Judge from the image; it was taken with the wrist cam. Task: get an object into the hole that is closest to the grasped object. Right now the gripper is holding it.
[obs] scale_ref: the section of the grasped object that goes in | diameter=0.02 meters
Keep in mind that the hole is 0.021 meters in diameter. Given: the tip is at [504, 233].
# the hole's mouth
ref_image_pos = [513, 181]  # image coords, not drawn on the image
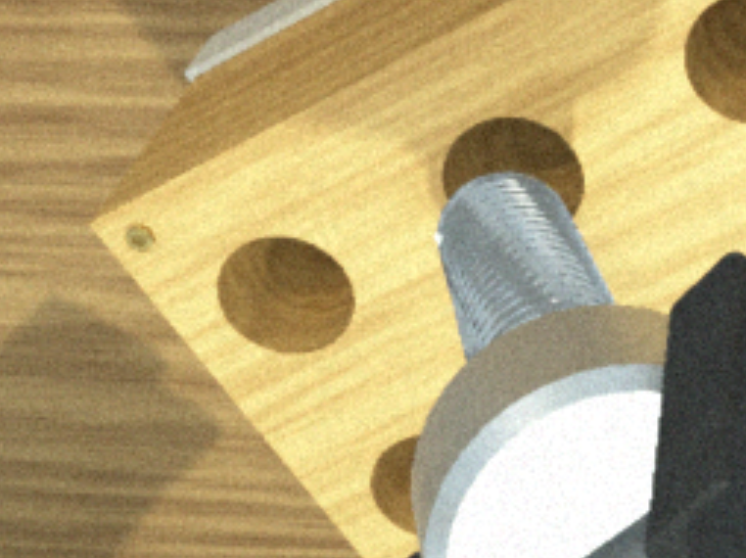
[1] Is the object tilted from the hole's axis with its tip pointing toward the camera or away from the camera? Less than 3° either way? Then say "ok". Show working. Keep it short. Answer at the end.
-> Tip at [504, 233]
50 mm back along its center line: [556, 372]
If it were straight, that would be at [446, 436]
The difference has a component of 77.9 px toward the camera
At about 6.95 px/mm, that's 77.9 / 6.95 = 11.2 mm
Its rear end leans asin(11.2 / 50) = 13° that way, so its tip points away from the camera
=> Away
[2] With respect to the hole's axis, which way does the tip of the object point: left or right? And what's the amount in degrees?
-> Left, 12°
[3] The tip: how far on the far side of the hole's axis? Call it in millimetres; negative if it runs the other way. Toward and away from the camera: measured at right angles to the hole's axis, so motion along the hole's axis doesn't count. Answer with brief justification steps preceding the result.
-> Tip at [504, 233], hole at [513, 181]
Gap along the axis ≈ 8.4 mm
Pushed straight in, it lands at [512, 205]
Its miss has a component of 24.2 px away from the camera
Scale that way ≈ 5.91 px/mm
Offset = 24.2 / 5.91 = 4.1 mm
=> +4.1
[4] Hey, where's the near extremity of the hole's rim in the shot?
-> [531, 120]
